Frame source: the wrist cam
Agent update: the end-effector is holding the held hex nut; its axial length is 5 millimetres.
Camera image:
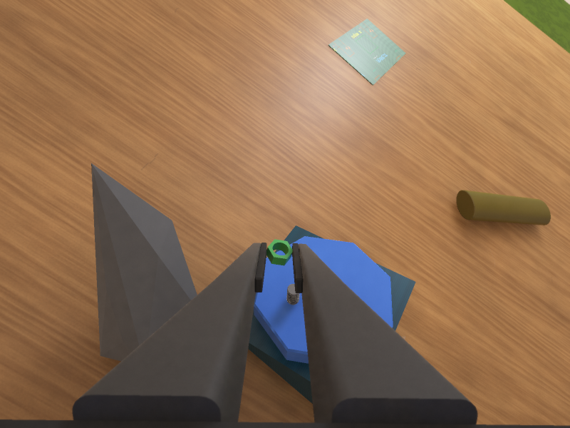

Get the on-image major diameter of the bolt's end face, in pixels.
13
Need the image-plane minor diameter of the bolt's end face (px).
11
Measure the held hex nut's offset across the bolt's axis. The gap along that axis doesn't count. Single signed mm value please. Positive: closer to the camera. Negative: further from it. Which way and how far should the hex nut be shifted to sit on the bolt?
5
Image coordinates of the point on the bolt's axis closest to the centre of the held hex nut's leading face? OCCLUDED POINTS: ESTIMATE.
(295, 267)
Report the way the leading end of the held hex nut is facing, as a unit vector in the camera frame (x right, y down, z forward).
[-0.22, 0.68, 0.70]
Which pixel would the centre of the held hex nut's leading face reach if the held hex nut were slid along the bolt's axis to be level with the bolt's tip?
(277, 278)
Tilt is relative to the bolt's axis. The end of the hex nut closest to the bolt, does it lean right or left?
It leans left.
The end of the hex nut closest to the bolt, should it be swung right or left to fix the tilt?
It should be swung right.
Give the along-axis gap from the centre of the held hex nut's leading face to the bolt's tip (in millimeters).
18
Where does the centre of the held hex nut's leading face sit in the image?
(278, 256)
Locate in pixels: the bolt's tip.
(293, 288)
